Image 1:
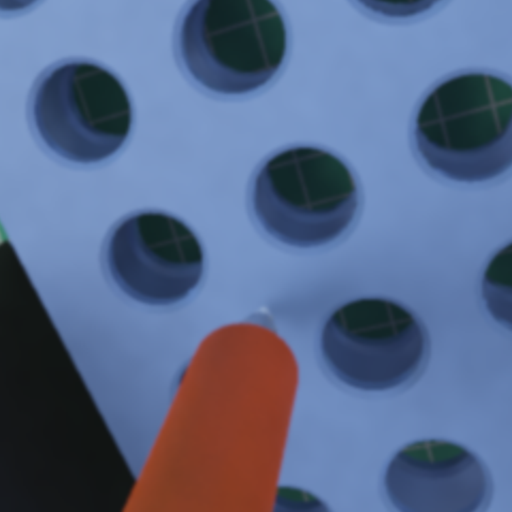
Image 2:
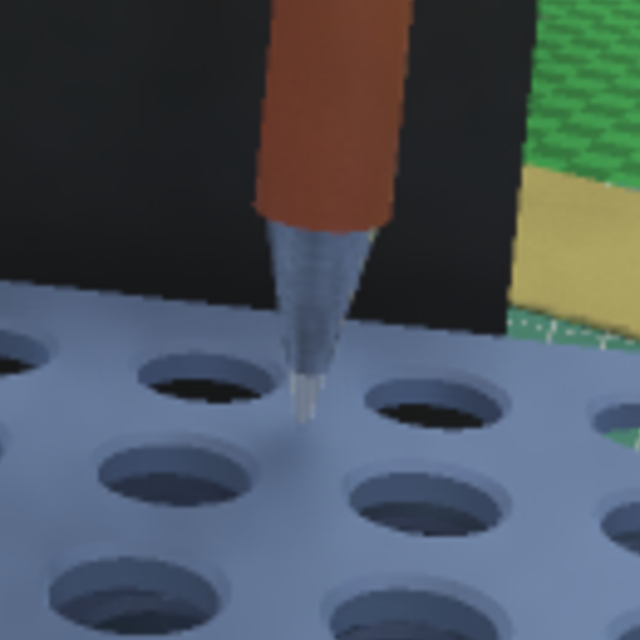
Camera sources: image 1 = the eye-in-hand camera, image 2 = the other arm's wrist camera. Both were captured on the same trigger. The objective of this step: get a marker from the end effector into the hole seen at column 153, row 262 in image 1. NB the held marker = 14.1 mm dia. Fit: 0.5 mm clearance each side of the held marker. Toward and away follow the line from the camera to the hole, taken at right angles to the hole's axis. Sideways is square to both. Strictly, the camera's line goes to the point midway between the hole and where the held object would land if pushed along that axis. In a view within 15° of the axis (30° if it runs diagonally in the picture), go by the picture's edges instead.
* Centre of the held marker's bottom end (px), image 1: (264, 311)
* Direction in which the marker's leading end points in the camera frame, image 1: [0.23, -0.33, 0.91]
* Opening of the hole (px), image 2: (433, 396)
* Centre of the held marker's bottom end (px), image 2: (302, 420)
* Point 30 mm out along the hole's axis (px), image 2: (461, 125)
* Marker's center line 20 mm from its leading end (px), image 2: (320, 231)
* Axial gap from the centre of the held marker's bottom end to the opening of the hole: 1.0 mm
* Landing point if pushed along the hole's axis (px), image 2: (301, 429)
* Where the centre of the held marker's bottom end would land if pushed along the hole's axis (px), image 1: (265, 309)
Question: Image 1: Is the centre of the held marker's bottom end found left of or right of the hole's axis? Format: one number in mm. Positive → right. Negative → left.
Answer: 18.4
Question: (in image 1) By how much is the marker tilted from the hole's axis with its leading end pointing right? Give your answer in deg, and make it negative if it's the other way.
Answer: 0
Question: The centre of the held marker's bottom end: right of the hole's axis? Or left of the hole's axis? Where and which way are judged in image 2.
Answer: Left
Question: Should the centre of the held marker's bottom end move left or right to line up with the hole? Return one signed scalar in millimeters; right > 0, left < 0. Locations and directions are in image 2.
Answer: 13.6
